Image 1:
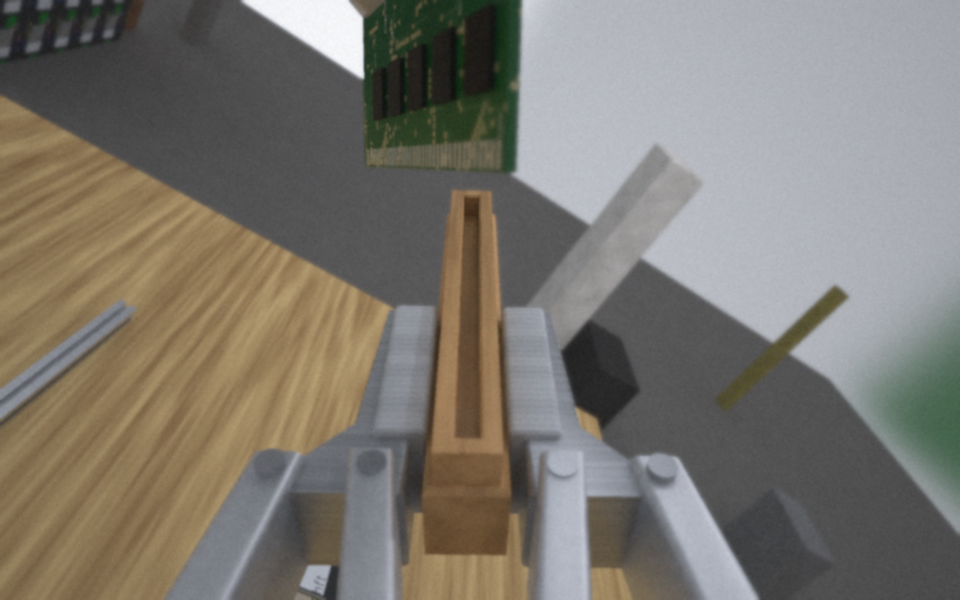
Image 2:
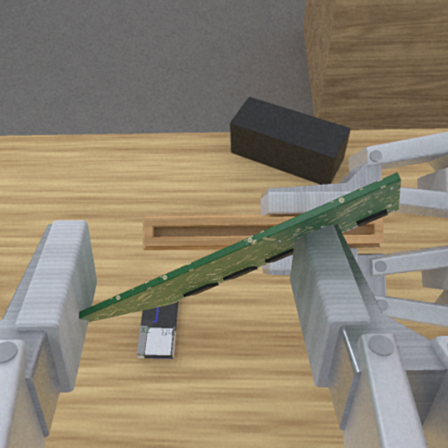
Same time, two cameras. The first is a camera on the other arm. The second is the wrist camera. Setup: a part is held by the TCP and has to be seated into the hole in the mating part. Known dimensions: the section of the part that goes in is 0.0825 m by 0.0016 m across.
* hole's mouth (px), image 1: x=470, y=282
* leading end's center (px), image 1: x=415, y=168
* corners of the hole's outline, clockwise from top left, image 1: x=464, y=195, x=479, y=195, x=480, y=436, x=454, y=435
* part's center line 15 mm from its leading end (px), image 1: x=415, y=82
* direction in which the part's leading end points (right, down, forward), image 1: [-0.02, 0.98, 0.22]
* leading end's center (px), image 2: x=275, y=258
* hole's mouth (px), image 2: x=264, y=230
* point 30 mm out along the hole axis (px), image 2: x=277, y=225
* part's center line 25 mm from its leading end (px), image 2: x=256, y=258
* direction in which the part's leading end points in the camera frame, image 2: [0.35, 0.07, 0.93]
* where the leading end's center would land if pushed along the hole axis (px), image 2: x=265, y=257
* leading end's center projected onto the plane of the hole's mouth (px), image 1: x=420, y=281
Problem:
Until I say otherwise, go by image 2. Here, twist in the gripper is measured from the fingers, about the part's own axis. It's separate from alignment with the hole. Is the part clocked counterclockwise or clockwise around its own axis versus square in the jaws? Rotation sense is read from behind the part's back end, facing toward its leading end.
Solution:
counterclockwise
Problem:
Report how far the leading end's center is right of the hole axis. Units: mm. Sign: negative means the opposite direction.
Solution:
0
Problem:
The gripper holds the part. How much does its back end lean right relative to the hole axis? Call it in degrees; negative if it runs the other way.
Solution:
-22
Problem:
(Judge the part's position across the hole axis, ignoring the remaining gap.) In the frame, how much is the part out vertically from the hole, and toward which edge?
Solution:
10 mm, toward the bottom edge
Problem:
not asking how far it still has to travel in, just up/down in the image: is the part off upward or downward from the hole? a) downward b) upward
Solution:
a
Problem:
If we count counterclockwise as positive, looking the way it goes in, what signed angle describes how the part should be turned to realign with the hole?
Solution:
-22°
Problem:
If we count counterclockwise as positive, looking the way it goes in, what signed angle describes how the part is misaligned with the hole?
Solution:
22°
